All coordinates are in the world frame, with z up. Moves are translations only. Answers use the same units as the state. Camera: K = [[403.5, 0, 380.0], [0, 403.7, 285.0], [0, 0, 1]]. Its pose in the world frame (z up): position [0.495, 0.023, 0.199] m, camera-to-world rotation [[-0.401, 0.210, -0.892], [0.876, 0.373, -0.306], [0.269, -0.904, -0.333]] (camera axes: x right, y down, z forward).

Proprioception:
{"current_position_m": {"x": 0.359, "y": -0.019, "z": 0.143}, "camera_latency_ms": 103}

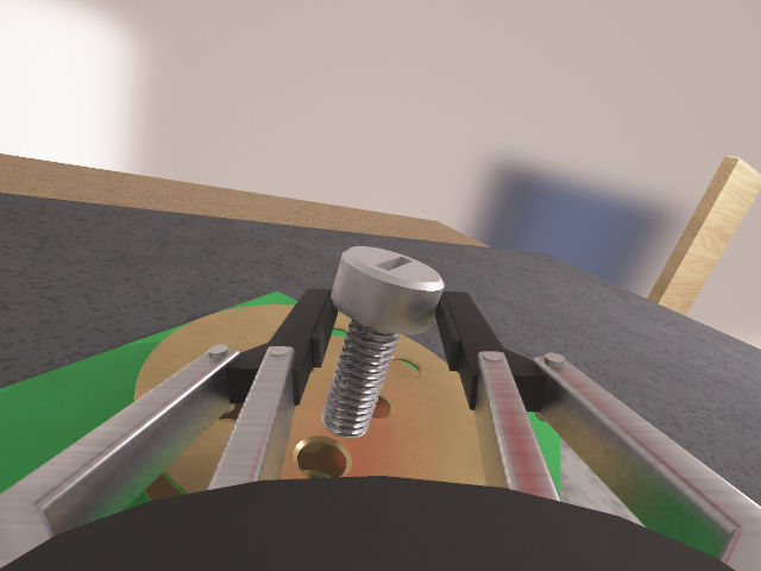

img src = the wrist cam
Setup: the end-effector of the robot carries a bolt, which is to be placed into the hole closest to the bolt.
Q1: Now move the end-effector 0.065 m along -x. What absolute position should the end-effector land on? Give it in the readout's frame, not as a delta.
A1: {"x": 0.294, "y": -0.019, "z": 0.143}
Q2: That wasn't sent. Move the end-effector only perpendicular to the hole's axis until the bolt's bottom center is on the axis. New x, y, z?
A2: {"x": 0.362, "y": -0.023, "z": 0.143}
